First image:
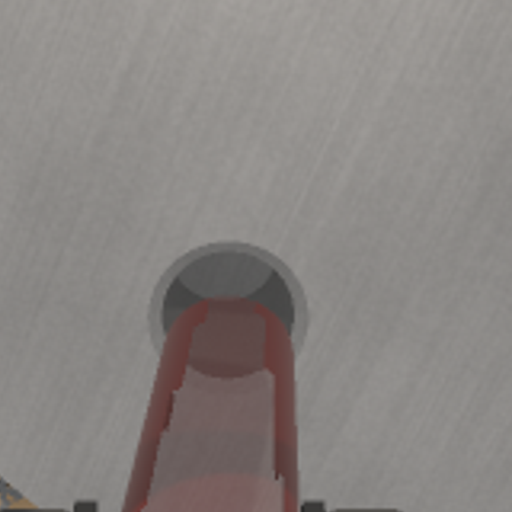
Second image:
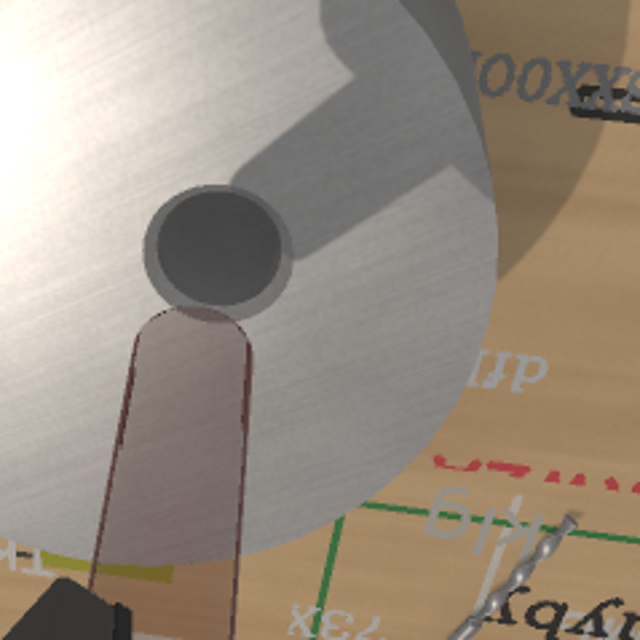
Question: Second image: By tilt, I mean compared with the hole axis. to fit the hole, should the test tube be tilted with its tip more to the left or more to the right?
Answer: right
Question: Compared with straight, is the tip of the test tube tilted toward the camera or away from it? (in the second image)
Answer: The tip is tilted 2° toward the camera.
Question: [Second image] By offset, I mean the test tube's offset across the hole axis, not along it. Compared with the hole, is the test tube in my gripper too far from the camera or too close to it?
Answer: It's too far from the camera.
